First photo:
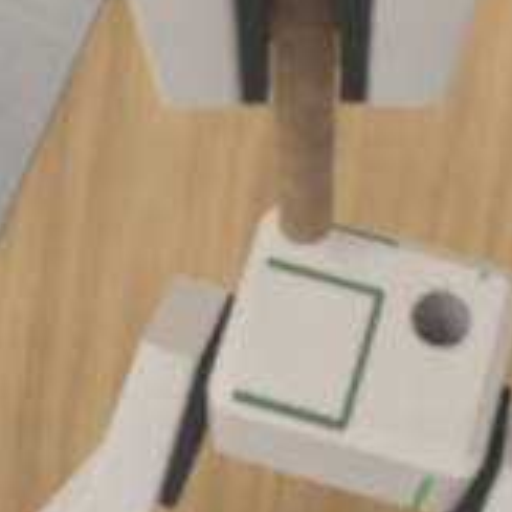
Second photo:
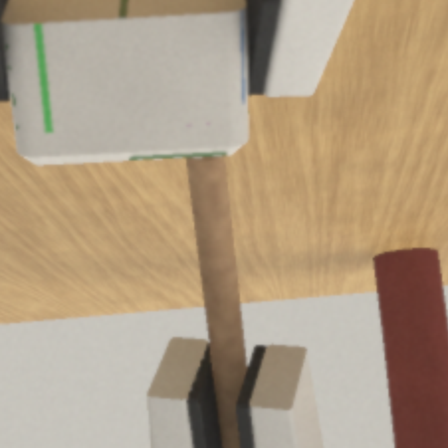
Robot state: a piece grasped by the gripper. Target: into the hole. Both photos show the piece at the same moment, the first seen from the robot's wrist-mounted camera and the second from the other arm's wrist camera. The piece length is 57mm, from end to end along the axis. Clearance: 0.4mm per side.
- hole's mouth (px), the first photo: (442, 317)
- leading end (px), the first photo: (305, 221)
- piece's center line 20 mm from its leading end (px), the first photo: (304, 129)
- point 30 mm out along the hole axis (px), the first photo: (483, 209)
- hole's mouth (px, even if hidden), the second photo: (85, 121)
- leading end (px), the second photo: (204, 152)
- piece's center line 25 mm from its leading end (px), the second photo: (220, 290)
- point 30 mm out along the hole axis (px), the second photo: (101, 297)
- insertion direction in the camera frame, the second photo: [-0.07, -0.90, -0.43]
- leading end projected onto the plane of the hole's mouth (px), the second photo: (202, 106)
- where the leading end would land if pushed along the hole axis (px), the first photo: (301, 247)

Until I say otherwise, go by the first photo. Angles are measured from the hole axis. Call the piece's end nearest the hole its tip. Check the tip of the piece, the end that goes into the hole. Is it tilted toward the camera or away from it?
Toward the camera

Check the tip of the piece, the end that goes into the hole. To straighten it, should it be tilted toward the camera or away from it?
Away from it

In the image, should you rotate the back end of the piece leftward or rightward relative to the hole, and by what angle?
Rightward, 4.0°

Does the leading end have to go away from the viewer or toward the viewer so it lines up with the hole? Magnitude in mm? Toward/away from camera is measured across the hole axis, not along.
4.0 mm toward

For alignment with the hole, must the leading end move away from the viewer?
no

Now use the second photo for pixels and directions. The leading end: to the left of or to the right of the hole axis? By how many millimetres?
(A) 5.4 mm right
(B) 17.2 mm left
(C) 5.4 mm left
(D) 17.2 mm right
D
